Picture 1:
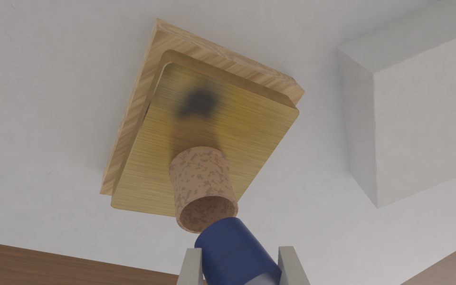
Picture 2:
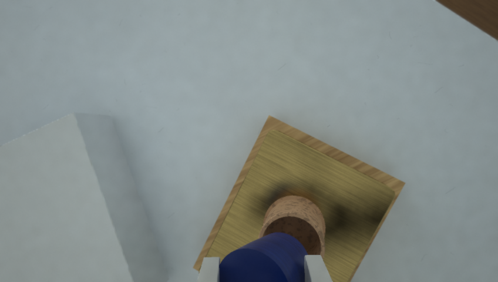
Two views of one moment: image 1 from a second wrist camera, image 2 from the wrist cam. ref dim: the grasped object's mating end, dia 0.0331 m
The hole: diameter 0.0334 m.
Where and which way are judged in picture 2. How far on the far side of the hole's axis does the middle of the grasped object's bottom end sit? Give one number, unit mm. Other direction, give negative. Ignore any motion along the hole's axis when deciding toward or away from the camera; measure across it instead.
3
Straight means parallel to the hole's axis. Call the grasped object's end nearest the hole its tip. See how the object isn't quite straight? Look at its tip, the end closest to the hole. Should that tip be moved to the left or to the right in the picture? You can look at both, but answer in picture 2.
Left
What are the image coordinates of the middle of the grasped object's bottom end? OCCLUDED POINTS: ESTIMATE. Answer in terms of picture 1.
[219, 236]
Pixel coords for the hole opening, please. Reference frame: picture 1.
[207, 214]
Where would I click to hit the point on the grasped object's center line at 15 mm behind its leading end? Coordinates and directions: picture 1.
[232, 259]
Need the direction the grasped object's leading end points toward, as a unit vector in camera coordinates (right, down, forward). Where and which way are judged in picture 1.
[-0.47, -0.56, 0.69]
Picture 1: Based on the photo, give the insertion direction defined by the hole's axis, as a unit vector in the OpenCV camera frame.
[-0.21, -0.61, 0.77]
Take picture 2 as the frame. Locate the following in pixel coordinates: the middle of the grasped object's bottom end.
[281, 261]
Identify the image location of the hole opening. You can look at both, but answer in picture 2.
[290, 245]
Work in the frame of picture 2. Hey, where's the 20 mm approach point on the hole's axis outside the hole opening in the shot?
[288, 259]
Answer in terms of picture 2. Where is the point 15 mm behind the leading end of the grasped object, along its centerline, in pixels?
[270, 272]
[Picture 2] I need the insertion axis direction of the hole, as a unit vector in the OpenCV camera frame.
[0.18, -0.02, 0.98]
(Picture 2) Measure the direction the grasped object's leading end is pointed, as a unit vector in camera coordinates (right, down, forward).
[0.45, -0.01, 0.89]
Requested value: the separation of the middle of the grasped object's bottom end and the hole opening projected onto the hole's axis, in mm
18
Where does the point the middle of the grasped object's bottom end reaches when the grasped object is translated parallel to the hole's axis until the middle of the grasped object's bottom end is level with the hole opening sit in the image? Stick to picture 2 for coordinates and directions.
[284, 249]
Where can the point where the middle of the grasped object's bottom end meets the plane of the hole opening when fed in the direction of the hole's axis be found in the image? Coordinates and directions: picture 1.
[213, 211]
